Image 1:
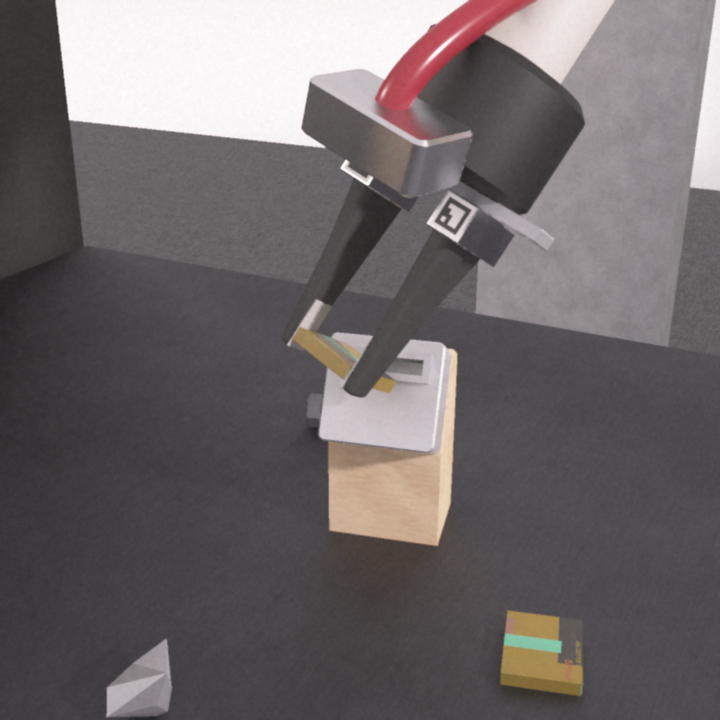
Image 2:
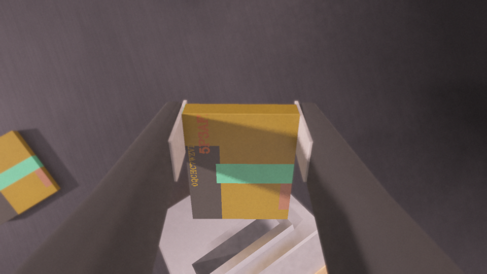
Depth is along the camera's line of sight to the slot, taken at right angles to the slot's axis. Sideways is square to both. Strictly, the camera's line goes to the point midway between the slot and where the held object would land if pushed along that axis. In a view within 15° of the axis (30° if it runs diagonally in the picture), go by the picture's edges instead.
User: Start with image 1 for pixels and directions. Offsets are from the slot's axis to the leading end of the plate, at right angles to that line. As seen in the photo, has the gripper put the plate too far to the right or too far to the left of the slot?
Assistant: It has put it too far to the left.
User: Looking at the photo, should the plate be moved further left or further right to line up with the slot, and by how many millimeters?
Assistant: Further right, 7 mm
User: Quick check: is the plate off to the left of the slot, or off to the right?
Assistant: It's off to the left.
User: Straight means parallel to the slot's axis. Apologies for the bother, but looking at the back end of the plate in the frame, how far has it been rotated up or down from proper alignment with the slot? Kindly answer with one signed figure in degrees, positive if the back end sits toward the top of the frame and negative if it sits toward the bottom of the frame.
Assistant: +3°
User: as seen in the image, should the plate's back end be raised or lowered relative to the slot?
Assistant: it should be lowered.
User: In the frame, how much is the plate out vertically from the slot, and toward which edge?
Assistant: 3 mm, toward the bottom edge
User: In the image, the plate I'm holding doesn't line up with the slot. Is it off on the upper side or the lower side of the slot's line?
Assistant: lower
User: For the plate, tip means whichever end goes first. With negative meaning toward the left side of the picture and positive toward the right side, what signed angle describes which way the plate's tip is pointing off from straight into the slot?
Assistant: +18°
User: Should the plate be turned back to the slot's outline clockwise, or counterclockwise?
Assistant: counterclockwise
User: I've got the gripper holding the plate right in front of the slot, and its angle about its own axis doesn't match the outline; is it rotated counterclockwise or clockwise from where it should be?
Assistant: It's rotated 29° clockwise from where it should be.
